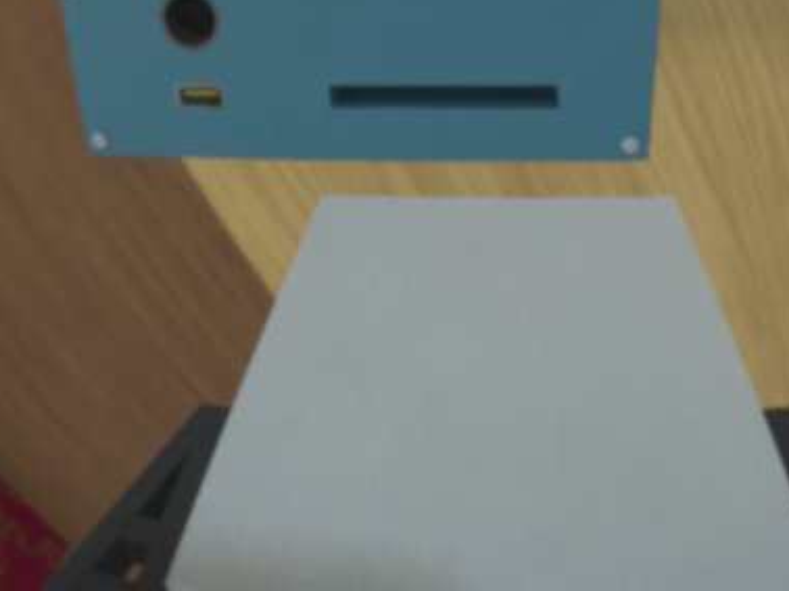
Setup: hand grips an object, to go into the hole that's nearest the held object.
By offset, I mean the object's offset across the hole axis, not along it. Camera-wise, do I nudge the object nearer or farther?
farther

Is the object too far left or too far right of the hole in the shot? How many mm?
Right, 13 mm

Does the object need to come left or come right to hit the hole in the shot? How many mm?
Left, 13 mm
